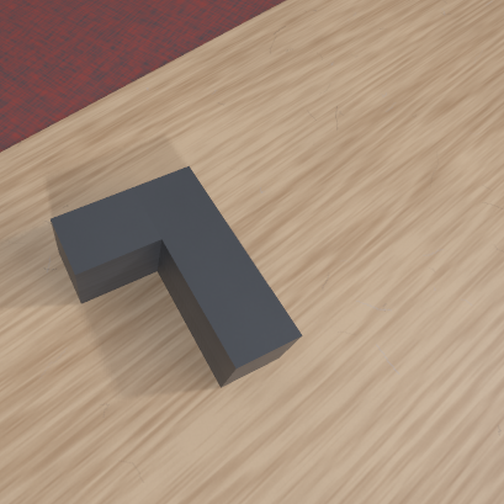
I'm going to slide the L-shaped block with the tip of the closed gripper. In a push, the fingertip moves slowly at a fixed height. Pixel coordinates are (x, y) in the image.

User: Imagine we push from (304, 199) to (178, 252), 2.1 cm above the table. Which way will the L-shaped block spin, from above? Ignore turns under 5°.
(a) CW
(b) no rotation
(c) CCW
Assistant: b
